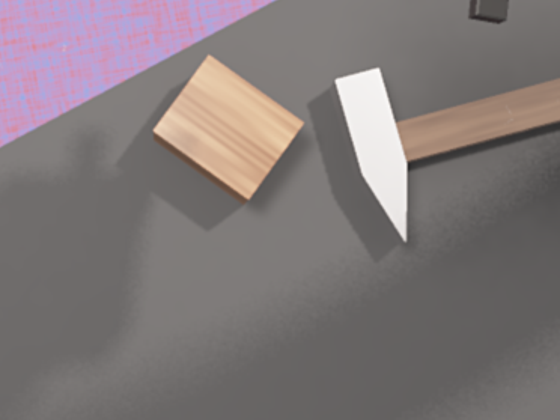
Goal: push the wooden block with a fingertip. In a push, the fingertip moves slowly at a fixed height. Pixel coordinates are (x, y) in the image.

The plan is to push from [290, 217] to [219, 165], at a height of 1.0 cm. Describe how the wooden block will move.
It slides, and turns clockwise by about 25° (seen from above).
